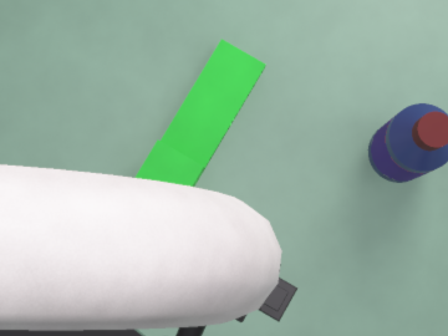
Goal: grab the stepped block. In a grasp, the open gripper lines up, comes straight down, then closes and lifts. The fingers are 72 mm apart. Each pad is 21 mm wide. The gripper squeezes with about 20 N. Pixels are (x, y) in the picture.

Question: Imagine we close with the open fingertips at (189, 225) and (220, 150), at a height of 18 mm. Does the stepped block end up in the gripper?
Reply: No
